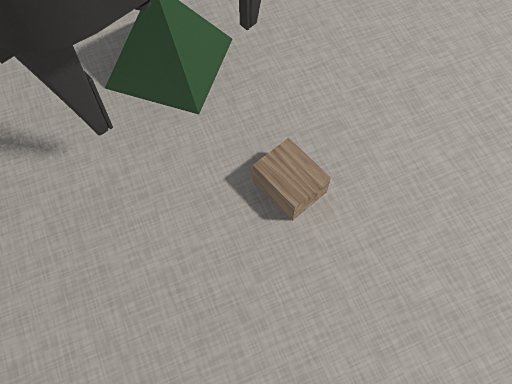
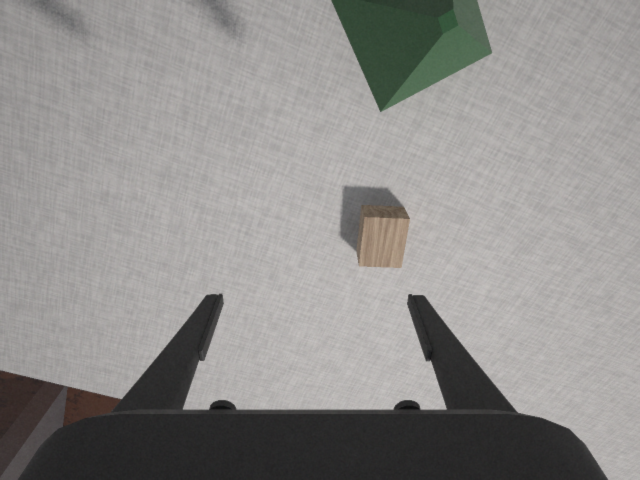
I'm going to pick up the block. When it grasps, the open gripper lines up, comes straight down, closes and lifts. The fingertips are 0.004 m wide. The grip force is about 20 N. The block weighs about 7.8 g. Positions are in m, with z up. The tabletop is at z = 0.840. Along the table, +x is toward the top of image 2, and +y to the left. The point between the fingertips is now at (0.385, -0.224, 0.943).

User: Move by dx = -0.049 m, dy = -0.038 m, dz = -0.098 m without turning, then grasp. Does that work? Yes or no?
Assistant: No

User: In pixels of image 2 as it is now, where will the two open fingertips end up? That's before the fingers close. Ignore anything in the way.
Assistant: (329, 265) and (429, 266)

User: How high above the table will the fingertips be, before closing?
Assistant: 0.005 m

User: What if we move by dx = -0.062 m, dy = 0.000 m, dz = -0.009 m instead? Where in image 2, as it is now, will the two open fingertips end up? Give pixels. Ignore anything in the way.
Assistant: (244, 403) and (387, 403)

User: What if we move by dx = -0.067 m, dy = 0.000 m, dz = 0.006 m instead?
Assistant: (239, 445) and (392, 445)
